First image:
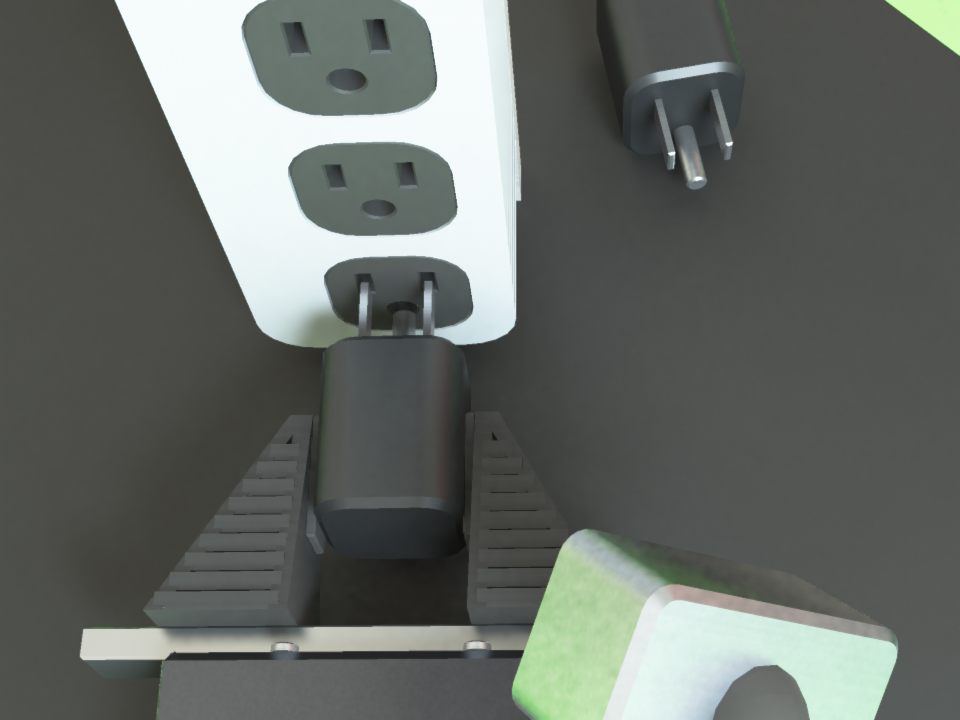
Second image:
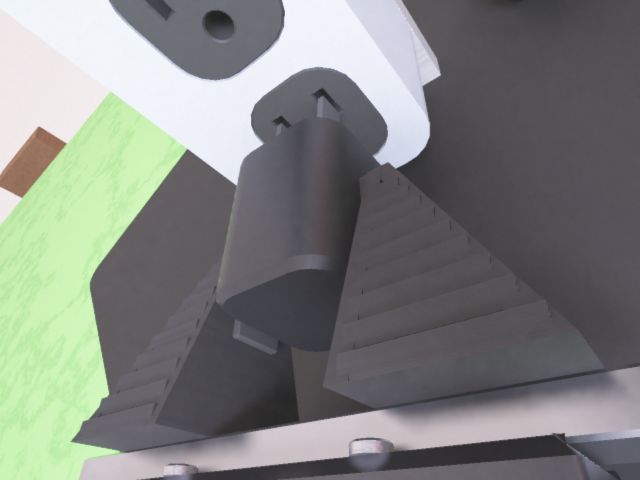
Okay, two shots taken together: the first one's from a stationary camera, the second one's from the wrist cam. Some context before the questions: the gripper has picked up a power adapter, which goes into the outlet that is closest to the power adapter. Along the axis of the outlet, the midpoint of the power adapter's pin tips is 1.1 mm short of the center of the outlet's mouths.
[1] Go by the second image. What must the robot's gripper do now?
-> It's lined up and straight, so push it straight in.
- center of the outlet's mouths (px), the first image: (399, 295)
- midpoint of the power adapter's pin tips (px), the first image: (401, 300)
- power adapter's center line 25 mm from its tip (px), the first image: (397, 412)
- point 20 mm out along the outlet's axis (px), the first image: (396, 384)
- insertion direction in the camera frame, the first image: [0.01, -0.90, 0.44]
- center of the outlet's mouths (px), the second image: (320, 130)
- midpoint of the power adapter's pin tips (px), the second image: (321, 132)
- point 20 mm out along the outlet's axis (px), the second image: (317, 189)
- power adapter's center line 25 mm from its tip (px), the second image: (318, 209)
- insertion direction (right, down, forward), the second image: [0.03, -0.81, 0.59]
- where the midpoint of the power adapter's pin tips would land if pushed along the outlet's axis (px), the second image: (321, 129)
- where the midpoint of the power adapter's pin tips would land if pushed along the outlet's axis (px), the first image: (401, 295)
